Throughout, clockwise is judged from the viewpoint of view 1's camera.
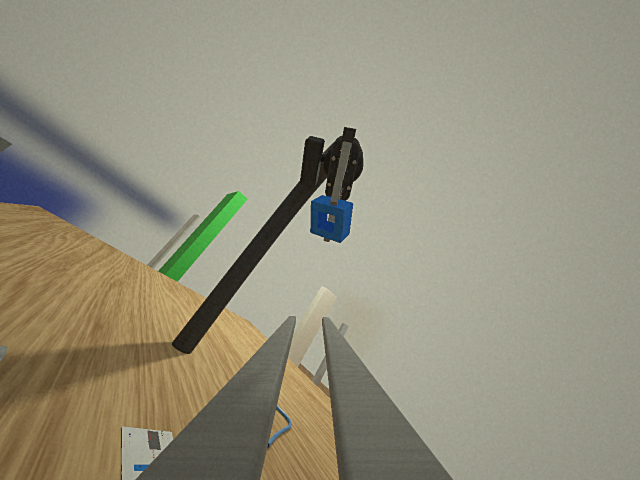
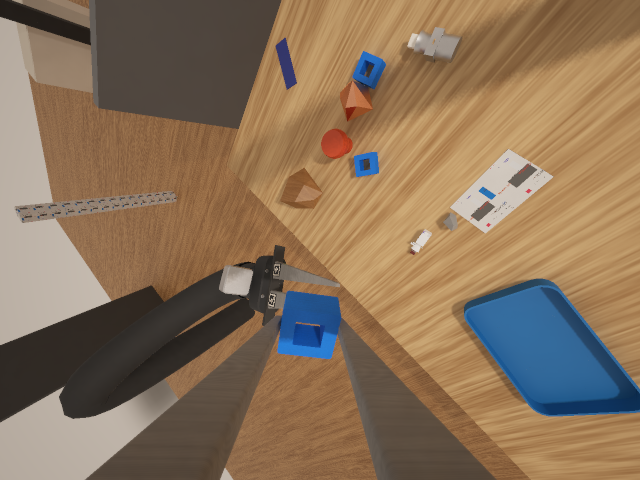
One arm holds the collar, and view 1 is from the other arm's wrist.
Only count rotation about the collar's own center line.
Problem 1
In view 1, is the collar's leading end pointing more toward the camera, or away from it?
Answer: Toward
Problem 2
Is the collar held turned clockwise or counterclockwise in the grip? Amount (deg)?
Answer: 7 degrees counterclockwise
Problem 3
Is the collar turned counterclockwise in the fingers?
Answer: Yes
